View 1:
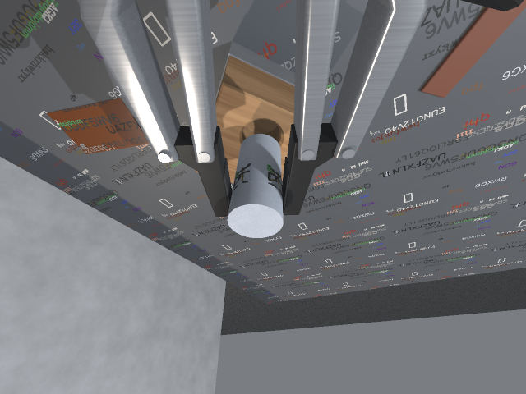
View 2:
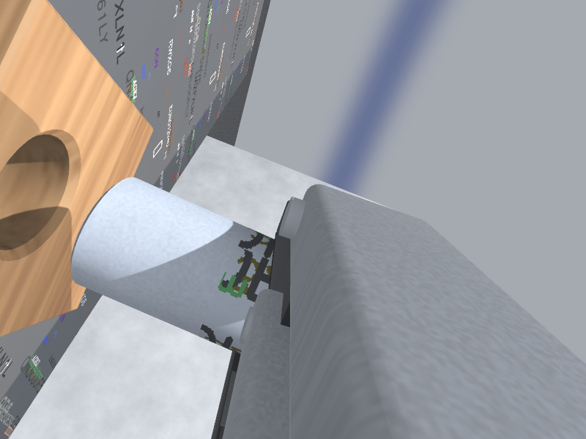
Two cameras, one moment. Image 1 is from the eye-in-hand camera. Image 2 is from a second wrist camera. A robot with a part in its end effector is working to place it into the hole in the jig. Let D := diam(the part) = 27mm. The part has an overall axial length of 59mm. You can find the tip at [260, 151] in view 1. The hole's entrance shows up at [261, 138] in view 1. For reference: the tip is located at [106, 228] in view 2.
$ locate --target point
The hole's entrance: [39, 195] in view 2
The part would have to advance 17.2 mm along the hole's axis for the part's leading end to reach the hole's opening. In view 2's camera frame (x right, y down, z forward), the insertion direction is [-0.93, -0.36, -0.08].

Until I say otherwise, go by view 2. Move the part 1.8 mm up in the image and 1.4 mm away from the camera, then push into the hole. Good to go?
No. Tilt the part's back end 3° up in the image, pivoting on its tip. Then make that move, and push it straight in.
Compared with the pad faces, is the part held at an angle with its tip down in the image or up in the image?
up
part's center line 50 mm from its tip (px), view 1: [256, 207]
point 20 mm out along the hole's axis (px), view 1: [261, 156]
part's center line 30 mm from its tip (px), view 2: [226, 281]
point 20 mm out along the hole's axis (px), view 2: [123, 226]
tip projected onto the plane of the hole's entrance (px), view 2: [32, 201]
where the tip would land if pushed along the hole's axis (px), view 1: [260, 135]
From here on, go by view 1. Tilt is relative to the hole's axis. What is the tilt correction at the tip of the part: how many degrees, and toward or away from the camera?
3° toward the camera
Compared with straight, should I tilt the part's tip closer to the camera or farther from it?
Closer to the camera.
